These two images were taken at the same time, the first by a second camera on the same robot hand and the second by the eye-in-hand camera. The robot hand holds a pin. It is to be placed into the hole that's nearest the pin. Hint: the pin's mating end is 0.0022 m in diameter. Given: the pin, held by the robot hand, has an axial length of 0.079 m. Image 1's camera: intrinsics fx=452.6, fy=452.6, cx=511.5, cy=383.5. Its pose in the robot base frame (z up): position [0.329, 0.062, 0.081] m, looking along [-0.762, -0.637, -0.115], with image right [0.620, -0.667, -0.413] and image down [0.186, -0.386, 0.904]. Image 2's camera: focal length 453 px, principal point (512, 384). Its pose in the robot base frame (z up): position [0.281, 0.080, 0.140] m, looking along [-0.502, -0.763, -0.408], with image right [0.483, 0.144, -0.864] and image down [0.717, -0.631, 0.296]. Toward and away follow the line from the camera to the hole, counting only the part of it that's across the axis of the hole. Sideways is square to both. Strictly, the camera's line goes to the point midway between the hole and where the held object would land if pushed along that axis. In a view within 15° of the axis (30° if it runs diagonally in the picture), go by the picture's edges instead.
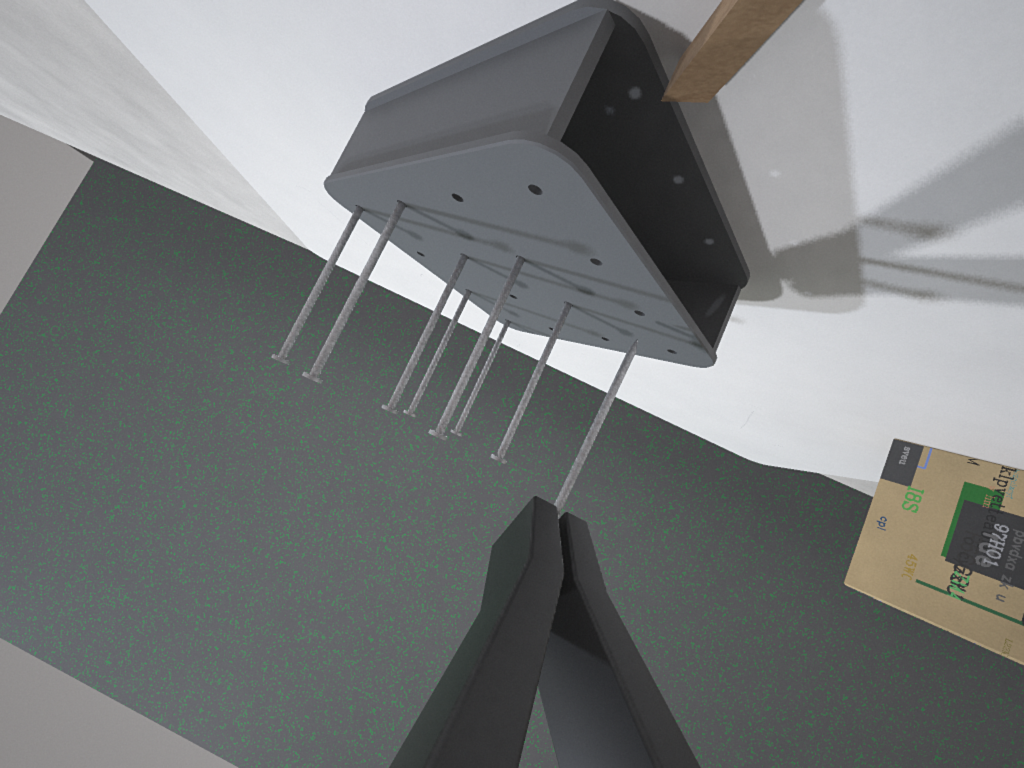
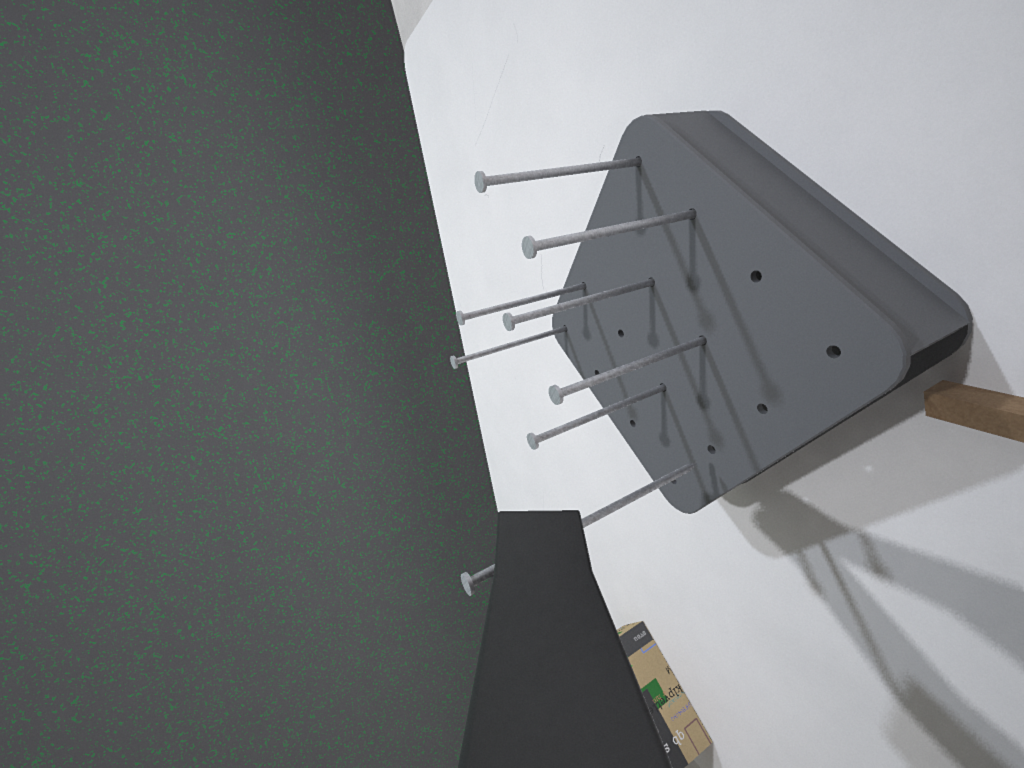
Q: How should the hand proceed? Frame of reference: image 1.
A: Tilt the pin's back end 2.1 degrees right and 4.3 degrees to the far side, pivoting on its tip. Shift the pin 2 mm left and 1 mm to the near side. Then guide it straight in.
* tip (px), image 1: (637, 339)
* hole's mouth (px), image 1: (639, 313)
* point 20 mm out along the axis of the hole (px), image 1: (610, 381)
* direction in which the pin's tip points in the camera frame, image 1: [0.45, -0.87, 0.18]
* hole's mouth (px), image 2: (711, 449)
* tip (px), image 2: (695, 463)
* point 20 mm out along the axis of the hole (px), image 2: (664, 474)
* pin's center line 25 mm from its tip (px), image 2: (637, 494)
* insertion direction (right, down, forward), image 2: [0.86, -0.30, 0.41]
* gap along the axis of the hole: 7 mm
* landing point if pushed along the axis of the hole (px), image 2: (710, 455)
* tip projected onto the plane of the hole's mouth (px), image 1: (646, 317)

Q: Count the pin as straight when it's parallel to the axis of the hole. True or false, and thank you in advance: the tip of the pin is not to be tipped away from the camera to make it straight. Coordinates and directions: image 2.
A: True

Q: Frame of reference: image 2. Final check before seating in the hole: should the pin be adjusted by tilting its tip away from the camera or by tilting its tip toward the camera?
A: It should be adjusted by tilting its tip 4.8° toward the camera.

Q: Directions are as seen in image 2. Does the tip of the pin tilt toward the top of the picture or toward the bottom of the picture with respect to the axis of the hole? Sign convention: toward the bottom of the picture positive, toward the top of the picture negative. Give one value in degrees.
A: 0.1

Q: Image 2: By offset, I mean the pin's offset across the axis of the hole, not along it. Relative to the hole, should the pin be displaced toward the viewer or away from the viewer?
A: Toward the viewer

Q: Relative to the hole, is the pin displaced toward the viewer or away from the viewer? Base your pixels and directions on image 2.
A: Away from the viewer
